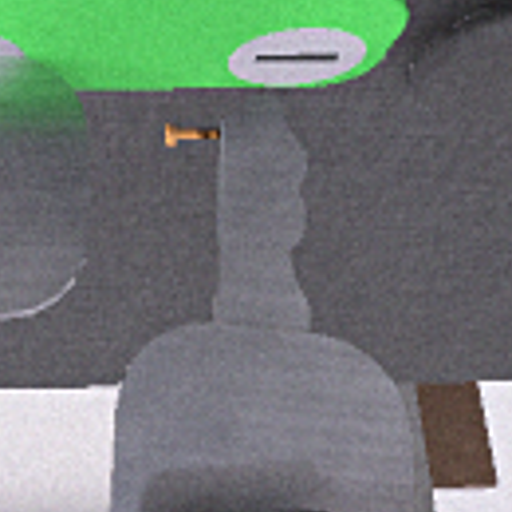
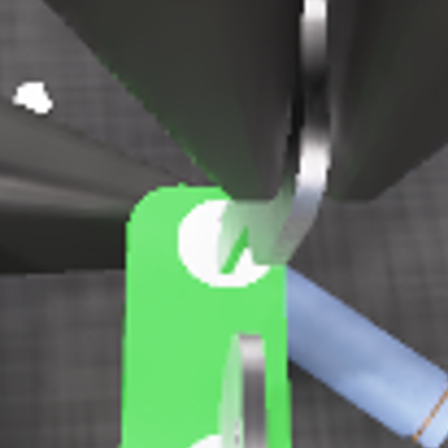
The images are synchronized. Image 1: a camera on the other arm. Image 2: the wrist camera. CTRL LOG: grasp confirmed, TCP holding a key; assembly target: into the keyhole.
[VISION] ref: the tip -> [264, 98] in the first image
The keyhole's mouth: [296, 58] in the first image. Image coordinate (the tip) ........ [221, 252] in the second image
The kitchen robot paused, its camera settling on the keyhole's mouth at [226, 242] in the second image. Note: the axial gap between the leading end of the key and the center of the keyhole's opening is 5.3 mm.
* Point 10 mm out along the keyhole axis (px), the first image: [307, 143]
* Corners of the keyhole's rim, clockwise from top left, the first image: [256, 54], [339, 53], [335, 61], [253, 62]
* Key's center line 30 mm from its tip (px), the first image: [260, 392]
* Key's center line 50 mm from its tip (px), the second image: [310, 78]
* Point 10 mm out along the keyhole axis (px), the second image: [233, 210]
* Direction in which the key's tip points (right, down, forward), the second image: [-0.16, 0.32, 0.93]
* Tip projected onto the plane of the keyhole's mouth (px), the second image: [218, 268]
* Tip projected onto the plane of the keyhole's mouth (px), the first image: [258, 53]

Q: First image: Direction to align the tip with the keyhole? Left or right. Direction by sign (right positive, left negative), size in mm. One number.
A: 3.9

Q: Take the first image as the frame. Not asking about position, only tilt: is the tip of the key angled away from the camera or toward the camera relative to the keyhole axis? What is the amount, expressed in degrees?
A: Toward, 3.6°

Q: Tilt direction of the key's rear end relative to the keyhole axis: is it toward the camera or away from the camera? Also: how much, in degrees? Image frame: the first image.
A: Away, 3.6°

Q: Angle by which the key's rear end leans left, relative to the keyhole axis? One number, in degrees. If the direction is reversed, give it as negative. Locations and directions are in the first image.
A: 7.0

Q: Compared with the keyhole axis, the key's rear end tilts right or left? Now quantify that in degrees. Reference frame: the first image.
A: Left, 7.0°

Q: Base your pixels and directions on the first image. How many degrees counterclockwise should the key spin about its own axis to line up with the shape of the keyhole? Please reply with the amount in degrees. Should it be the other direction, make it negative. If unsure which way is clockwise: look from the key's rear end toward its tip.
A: 0.0

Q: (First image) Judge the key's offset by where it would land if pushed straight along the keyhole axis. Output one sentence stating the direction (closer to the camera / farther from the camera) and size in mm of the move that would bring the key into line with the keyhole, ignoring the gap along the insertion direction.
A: Move it 2.5 mm farther from the camera.

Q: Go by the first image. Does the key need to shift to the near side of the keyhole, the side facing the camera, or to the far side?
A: far

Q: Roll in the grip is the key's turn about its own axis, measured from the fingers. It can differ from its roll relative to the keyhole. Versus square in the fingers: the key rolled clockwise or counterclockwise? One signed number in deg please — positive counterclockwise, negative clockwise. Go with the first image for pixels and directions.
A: -0.9

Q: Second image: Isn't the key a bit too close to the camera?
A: Yes

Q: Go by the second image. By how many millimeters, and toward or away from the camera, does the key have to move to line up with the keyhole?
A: 4.6 mm away from the camera.
